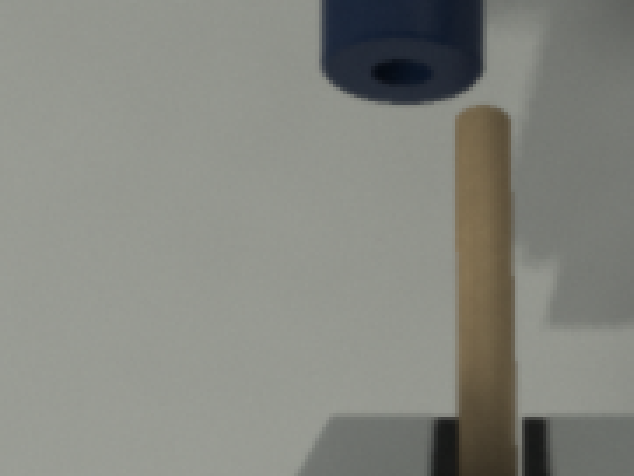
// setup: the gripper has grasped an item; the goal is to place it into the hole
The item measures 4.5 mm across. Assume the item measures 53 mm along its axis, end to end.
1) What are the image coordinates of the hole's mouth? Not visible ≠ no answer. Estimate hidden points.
(402, 73)
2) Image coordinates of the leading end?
(483, 122)
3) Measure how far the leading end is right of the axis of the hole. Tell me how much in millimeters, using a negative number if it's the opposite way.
+6.4
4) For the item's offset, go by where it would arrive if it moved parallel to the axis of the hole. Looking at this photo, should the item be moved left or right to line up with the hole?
It should be moved left.
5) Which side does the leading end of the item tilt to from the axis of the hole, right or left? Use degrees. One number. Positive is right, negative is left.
0
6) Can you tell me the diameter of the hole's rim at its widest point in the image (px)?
63 px
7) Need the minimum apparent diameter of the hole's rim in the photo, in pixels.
27 px
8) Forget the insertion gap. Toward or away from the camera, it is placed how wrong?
Too far away from the camera
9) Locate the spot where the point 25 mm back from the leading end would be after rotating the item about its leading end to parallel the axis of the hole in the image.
(482, 427)
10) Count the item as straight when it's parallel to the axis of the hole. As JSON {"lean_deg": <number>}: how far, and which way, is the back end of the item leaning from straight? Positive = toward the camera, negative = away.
{"lean_deg": 12}
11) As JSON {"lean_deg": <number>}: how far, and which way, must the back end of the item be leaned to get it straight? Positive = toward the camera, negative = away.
{"lean_deg": -12}
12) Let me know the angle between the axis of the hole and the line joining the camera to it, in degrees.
66°
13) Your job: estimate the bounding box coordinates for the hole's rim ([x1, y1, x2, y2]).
[370, 59, 433, 86]
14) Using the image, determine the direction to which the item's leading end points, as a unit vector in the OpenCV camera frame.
[-0.01, -0.95, 0.31]
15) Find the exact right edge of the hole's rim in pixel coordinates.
(433, 73)
